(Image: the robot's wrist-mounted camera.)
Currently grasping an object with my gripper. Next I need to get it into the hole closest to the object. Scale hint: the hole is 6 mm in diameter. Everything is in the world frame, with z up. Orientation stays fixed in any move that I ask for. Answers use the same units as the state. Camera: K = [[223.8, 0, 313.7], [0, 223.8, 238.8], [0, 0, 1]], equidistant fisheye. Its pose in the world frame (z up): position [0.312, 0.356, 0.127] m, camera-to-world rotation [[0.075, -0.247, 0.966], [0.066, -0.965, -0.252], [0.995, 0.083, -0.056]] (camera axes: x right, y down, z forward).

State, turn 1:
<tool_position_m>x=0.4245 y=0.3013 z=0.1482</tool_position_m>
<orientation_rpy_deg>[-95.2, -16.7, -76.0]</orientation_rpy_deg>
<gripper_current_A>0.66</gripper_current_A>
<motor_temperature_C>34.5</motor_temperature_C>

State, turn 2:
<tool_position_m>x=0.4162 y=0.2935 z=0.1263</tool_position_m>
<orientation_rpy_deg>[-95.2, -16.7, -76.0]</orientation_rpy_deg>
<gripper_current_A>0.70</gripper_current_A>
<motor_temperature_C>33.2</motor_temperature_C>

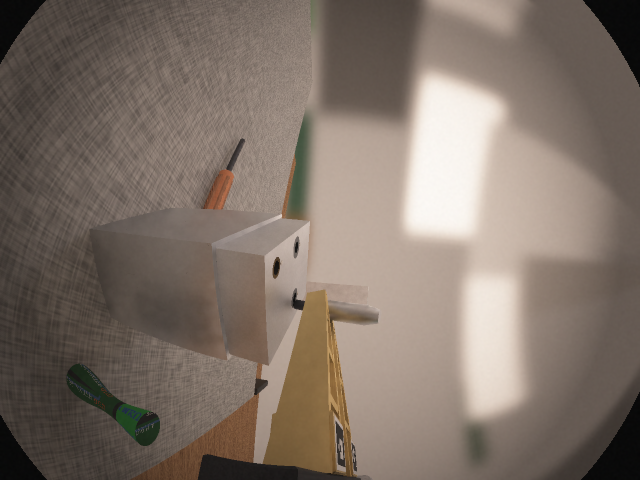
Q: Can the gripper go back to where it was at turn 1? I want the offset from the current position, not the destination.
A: x=0.0083 y=0.0078 z=0.0219

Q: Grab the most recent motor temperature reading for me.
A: 33.2 C
